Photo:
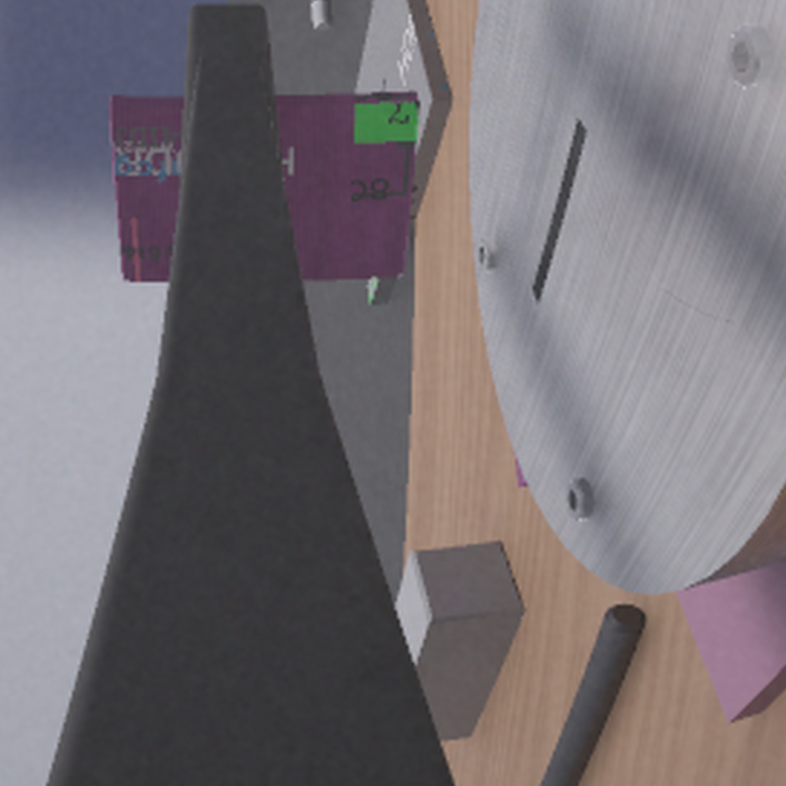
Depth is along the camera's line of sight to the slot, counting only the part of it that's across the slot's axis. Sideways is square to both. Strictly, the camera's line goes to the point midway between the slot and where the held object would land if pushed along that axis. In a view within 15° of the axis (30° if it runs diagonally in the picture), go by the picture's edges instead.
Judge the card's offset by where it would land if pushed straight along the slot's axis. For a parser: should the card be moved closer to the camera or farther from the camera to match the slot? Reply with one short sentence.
It should be moved closer to the camera.

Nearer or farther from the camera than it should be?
farther

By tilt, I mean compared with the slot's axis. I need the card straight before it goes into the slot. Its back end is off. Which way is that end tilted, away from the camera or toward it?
Away from the camera.

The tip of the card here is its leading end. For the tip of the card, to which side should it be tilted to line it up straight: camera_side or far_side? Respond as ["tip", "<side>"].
["tip", "far_side"]

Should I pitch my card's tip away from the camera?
Yes.

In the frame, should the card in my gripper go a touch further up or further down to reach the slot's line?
down
